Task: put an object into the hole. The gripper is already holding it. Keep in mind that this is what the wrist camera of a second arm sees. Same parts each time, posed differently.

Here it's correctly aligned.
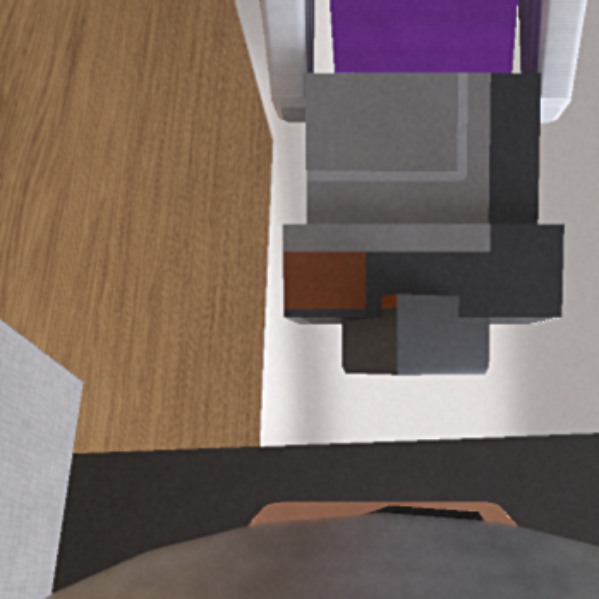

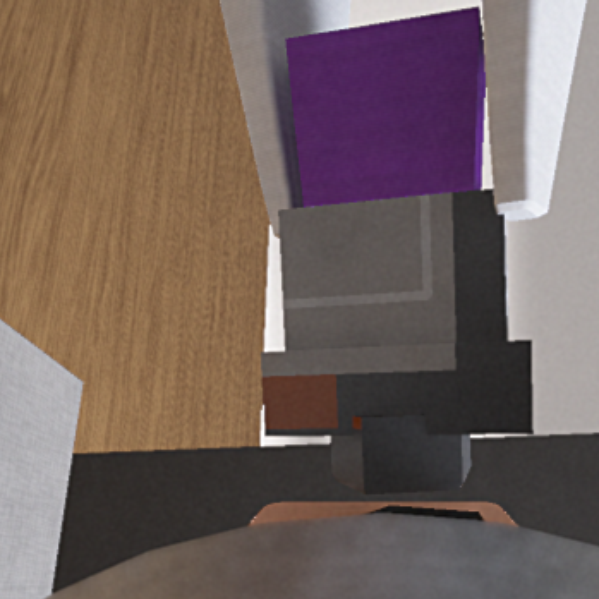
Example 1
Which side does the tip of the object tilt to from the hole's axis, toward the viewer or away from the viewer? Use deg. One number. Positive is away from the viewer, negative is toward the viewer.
-1.0

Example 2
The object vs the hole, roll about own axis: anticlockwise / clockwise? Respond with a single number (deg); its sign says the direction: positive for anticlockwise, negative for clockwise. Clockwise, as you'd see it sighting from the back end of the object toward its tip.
-13.3

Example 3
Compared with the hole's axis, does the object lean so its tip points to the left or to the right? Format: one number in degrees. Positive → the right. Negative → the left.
2.0
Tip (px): (405, 480)
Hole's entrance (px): (418, 524)
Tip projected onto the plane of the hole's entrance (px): (405, 525)
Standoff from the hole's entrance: 7.4 mm

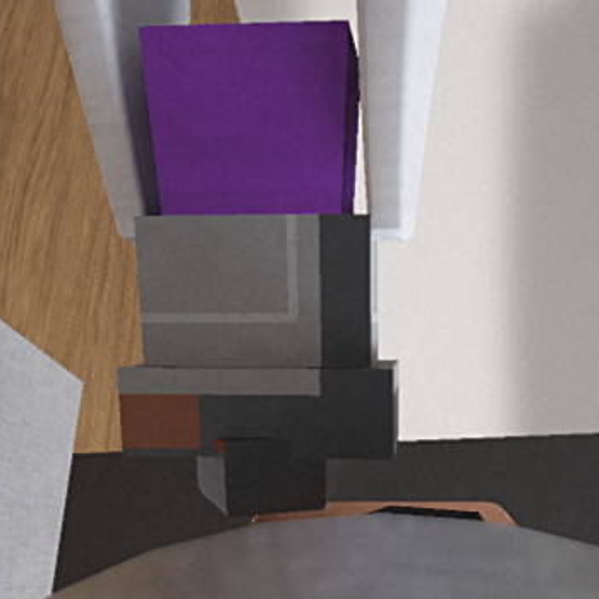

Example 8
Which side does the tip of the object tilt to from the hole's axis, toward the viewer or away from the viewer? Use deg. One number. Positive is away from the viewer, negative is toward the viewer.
4.3

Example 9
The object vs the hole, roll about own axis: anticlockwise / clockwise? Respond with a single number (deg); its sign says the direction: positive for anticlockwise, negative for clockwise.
-4.2
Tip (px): (272, 494)
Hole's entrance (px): (418, 524)
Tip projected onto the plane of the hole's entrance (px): (273, 524)
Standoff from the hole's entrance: 5.0 mm

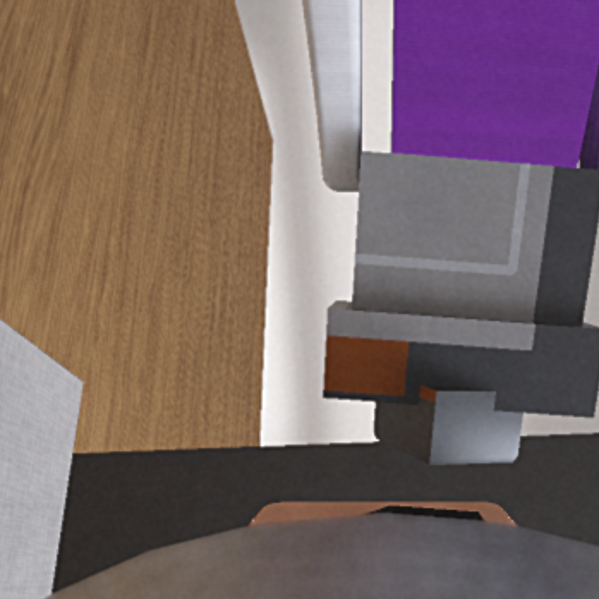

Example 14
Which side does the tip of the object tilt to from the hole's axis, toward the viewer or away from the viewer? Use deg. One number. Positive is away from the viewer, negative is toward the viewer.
8.9

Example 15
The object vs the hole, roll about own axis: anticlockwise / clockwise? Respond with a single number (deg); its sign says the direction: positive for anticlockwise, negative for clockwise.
0.0

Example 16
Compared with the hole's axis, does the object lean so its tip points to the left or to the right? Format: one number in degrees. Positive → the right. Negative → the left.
-5.1
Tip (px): (447, 444)
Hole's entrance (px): (418, 524)
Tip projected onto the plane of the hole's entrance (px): (446, 521)
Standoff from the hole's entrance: 13.1 mm

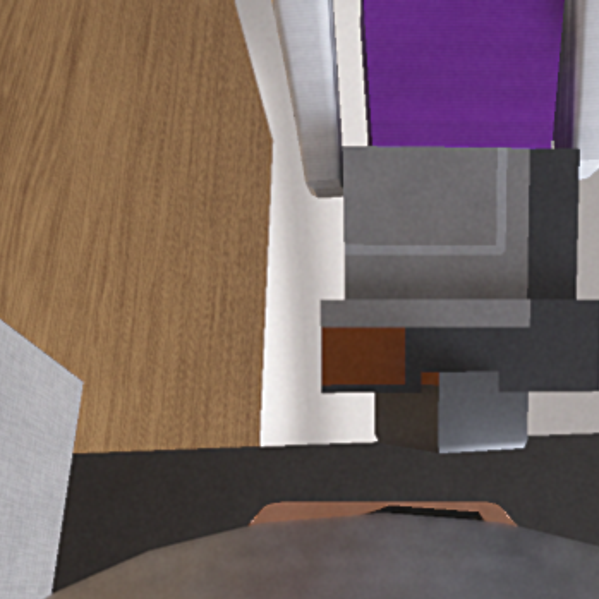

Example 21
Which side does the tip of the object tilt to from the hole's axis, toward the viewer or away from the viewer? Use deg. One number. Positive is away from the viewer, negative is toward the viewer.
0.0

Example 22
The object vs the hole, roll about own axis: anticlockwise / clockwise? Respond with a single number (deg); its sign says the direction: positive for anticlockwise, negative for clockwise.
2.3

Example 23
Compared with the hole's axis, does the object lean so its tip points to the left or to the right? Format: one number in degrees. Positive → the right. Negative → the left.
0.2
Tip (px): (452, 442)
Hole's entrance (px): (418, 524)
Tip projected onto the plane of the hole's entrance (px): (451, 527)
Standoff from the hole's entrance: 14.0 mm

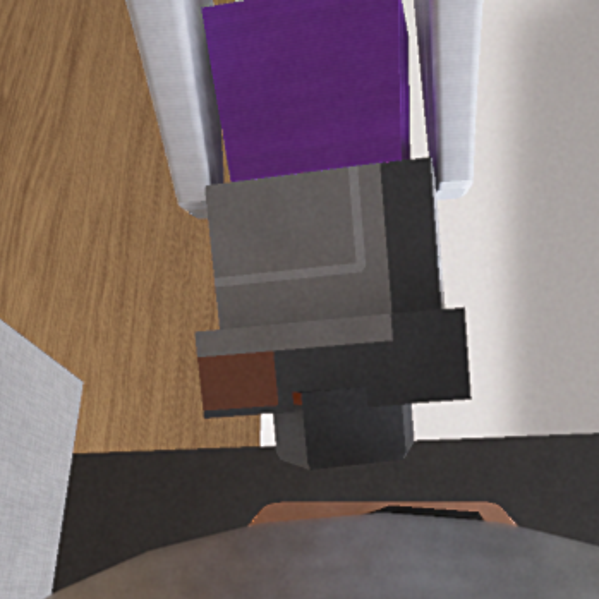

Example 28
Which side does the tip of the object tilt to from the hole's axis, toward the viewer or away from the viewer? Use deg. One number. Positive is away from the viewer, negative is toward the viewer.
0.1

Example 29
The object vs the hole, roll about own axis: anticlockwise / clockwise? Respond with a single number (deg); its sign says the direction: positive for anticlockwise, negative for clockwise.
-8.5

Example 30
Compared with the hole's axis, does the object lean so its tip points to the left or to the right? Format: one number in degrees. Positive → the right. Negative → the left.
4.6
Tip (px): (349, 455)
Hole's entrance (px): (418, 524)
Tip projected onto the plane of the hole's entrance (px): (350, 524)
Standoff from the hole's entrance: 11.5 mm

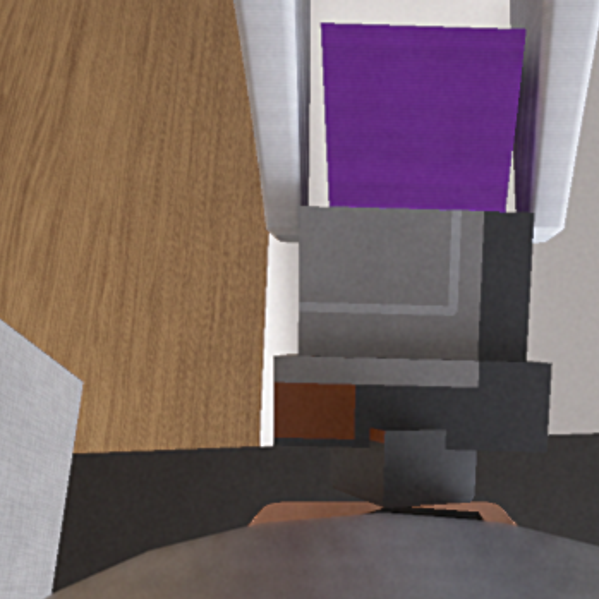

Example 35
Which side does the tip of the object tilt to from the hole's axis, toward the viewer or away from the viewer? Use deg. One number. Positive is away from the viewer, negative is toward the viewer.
1.4

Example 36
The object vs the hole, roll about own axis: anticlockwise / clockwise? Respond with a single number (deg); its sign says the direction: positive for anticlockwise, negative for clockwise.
0.0

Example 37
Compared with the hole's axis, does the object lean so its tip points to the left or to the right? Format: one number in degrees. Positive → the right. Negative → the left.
-1.7
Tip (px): (405, 490)
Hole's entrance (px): (418, 524)
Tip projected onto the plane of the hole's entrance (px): (405, 524)
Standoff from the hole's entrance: 5.8 mm

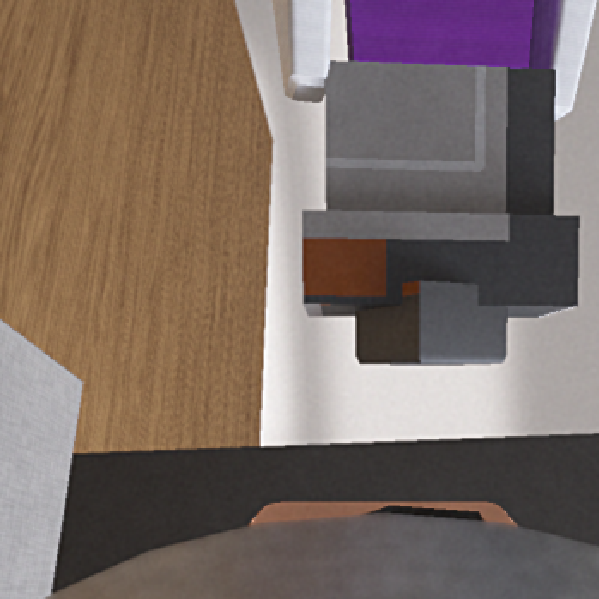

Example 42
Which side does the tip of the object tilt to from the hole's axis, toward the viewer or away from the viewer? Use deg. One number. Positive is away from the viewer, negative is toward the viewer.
-1.6

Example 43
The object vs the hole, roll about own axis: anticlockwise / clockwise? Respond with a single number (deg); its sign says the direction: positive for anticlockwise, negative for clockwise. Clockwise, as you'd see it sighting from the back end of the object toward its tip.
4.1

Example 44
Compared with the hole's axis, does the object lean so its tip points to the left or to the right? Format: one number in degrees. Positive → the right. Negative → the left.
0.1
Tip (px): (432, 364)
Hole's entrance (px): (418, 524)
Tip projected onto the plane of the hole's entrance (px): (432, 524)
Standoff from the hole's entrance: 26.4 mm
